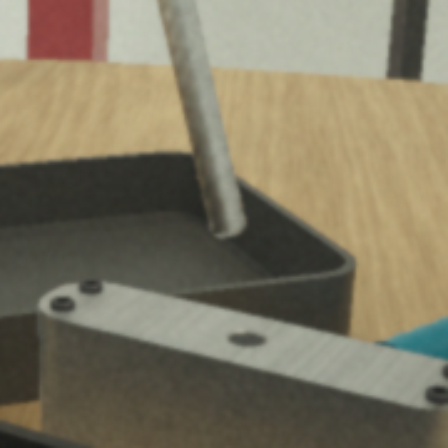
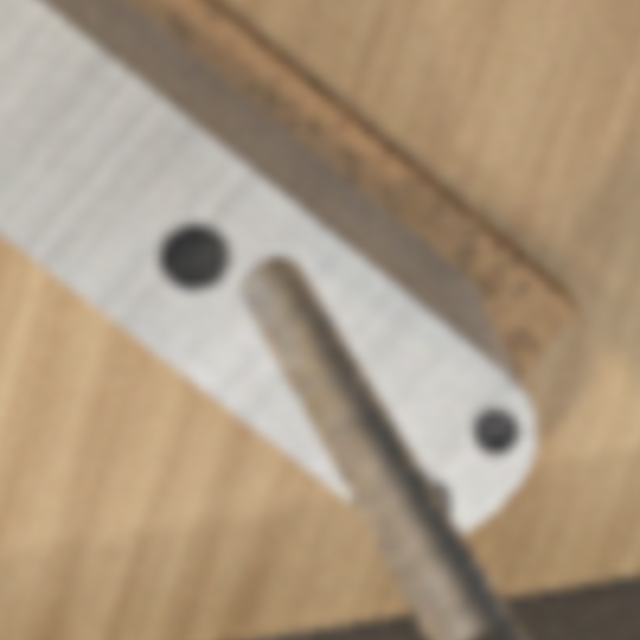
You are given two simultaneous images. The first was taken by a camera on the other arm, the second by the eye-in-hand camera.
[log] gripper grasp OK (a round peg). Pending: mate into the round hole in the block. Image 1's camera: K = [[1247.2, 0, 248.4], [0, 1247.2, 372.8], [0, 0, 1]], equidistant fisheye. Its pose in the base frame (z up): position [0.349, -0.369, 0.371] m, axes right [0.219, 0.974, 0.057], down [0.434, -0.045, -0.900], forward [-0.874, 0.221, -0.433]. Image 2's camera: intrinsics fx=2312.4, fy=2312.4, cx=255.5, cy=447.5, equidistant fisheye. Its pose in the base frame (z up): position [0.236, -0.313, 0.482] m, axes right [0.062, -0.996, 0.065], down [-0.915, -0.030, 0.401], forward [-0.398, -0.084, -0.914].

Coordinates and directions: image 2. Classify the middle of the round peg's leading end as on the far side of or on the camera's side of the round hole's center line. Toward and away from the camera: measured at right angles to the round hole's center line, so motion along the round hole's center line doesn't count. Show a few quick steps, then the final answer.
Image 2: tip at (270,280), round hole at (194,258)
Image 1: tip at (229,233), round hole at (246,338)
Let g be the gap along the axis, d the offset away from image 2's camera, and s the offset to the right in image 2
s ≈ 5.9 mm
In image 2 it looks 2.5 mm out along the axis: 0.33 g + 0.94 d - 0.04 s = 2.5
In image 1 it looks 15.6 mm out along the axis: 0.91 g + 0.37 d - 0.18 s = 15.6
Solving: g = 20.0 mm, d = -4.1 mm
Answer: camera's side
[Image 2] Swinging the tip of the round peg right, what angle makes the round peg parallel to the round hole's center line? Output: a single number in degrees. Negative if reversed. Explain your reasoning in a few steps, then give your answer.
Tip at (270,280)
30 mm back along its center line: (396,498)
If it were straight, that would be at (301,429)
The difference has a component of 84.2 px right
At about 14.63 px/mm, that's 84.2 / 14.63 = 5.8 mm
Its rear end leans asin(5.8 / 30) = 11° that way, so its tip points left
Answer: 11
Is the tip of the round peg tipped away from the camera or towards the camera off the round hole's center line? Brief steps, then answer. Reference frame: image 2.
Tip at (270,280)
30 mm back along its center line: (396,498)
If it were straight, that would be at (301,429)
The difference has a component of 91.5 px away from the camera
At about 13.29 px/mm, that's 91.5 / 13.29 = 6.9 mm
Its rear end leans asin(6.9 / 30) = 13° that way, so its tip points towards the camera
Answer: towards
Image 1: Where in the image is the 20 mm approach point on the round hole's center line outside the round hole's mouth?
(254,221)
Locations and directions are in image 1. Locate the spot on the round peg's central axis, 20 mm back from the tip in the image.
(200,105)
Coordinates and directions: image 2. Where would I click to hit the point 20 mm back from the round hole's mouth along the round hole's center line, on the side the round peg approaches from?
(204,340)
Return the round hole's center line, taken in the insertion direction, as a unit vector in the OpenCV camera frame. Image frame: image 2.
[-0.06, -0.40, 0.91]
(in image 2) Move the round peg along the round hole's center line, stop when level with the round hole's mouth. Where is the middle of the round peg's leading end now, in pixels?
(254,204)
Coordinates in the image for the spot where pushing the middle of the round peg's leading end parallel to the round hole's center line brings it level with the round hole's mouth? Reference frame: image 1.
(223,352)
